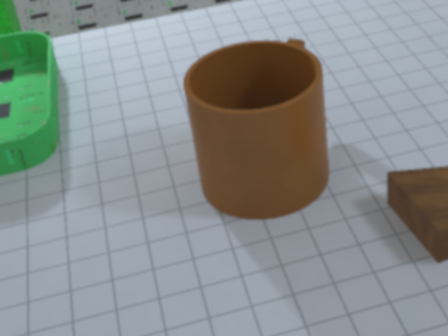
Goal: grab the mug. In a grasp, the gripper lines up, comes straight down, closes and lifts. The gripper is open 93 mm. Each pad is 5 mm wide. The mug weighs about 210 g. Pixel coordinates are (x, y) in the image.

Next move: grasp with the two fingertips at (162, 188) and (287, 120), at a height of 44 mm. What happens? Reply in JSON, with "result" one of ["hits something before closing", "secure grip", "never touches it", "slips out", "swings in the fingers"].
{"result": "secure grip"}
